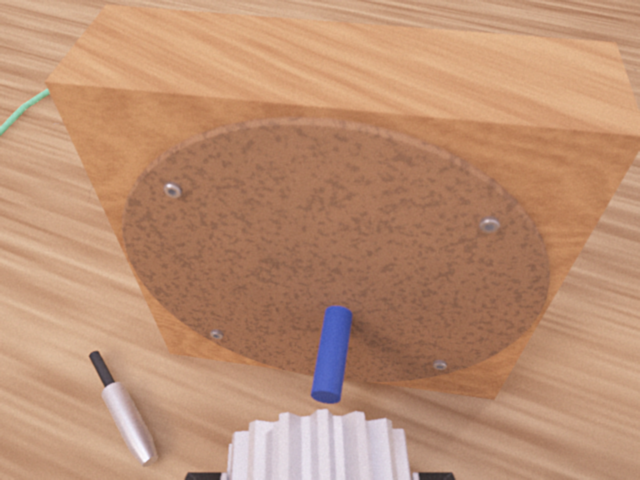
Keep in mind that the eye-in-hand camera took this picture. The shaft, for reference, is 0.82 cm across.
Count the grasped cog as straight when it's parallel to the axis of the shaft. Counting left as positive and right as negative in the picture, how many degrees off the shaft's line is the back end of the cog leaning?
-11°

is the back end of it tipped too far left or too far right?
right

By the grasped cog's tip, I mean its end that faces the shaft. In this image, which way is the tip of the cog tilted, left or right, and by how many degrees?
Left, 11 degrees
